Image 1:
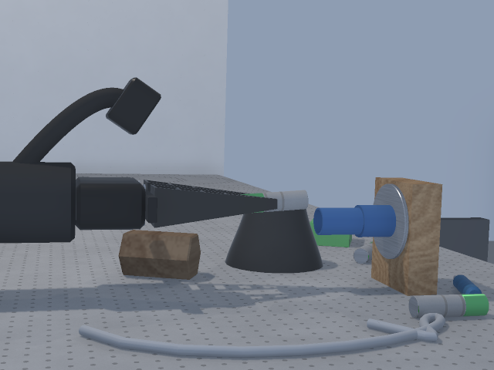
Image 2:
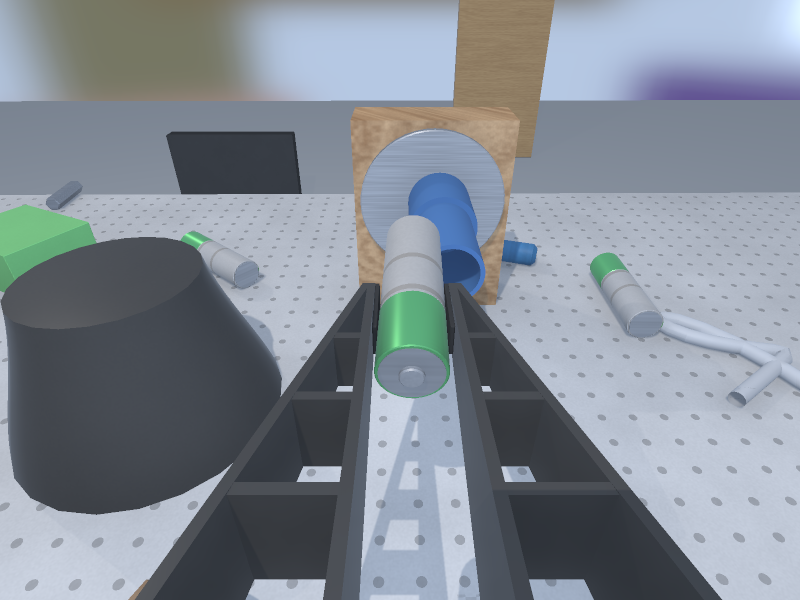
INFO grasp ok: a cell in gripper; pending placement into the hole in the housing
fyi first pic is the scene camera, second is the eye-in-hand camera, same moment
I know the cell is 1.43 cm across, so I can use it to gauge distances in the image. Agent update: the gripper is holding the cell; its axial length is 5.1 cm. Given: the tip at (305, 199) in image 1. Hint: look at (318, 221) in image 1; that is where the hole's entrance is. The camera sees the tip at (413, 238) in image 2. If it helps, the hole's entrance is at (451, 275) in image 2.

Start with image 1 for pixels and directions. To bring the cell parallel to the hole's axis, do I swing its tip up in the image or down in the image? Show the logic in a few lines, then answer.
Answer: Tip at (305, 199)
20 mm back along its center line: (279, 201)
If it were straight, that would be at (280, 199)
The difference has a component of 1.9 px down in the image
At about 1.35 px/mm, that's 1.9 / 1.35 = 1.4 mm
Its rear end leans asin(1.4 / 20) = 4° that way, so its tip points up in the image
So: down

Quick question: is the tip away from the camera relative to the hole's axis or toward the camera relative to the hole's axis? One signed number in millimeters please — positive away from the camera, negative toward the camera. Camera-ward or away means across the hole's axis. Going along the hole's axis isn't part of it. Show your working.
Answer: Image 1: tip at (305, 199), hole at (318, 221)
Image 2: tip at (413, 238), hole at (451, 275)
Let g be the gap along the axis, d the offset away from image 1's camera, and s the offset downward in image 1
s ≈ -16.3 mm
In image 1 it looks 9.1 mm out along the axis: 0.94 g + 0.35 d + 0.01 s = 9.1
In image 2 it looks -8.4 mm across the axis (right is positive): -1.0 d - 0.09 s = -8.4
Solving: g = 6.2 mm, d = 9.9 mm
So: 9.9

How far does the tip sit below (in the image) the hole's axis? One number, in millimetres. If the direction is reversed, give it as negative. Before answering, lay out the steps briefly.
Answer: Tip at (305, 199), hole at (318, 221)
Gap along the axis ≈ 6.2 mm
Pushed straight in, it lands at (313, 199)
Its miss has a component of 21.9 px up in the image
Scale that way ≈ 1.34 px/mm
Offset = 21.9 / 1.34 = 16.3 mm
So: -16.3

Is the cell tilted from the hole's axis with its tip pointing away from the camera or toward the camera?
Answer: toward
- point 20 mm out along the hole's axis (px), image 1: (292, 221)
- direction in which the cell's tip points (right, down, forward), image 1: [0.97, -0.06, 0.22]
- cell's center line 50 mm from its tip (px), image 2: (411, 374)
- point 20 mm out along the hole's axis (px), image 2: (458, 313)
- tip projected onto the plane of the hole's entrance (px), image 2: (412, 228)
